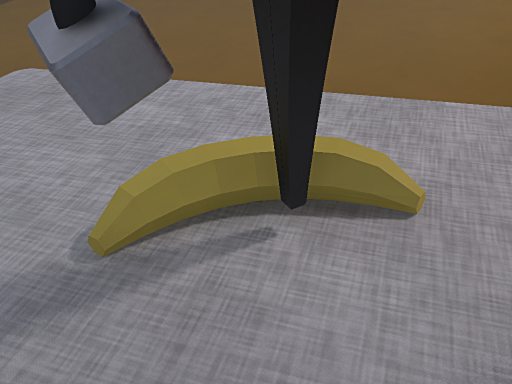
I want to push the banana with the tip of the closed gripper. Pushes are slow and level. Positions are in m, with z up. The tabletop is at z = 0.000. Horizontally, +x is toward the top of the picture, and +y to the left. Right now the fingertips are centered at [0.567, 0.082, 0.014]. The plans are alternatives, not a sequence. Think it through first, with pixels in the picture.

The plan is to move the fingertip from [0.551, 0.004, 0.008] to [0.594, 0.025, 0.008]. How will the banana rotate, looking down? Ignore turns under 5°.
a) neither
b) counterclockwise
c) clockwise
Center of mass: [255, 179]
Path: [460, 228] to [393, 180]
Looking along the push, its line passes 0.070 m right of the center of mass.
Pushing on the right turns it counterclockwise.
Answer: b

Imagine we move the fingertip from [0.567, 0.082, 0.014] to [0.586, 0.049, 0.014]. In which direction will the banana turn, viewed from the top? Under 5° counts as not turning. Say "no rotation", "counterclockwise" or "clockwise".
Center of mass: [255, 179]
Path: [293, 204] to [353, 181]
Looking along the push, its line passes 0.030 m right of the center of mass.
Pushing on the right turns it counterclockwise.
Answer: counterclockwise
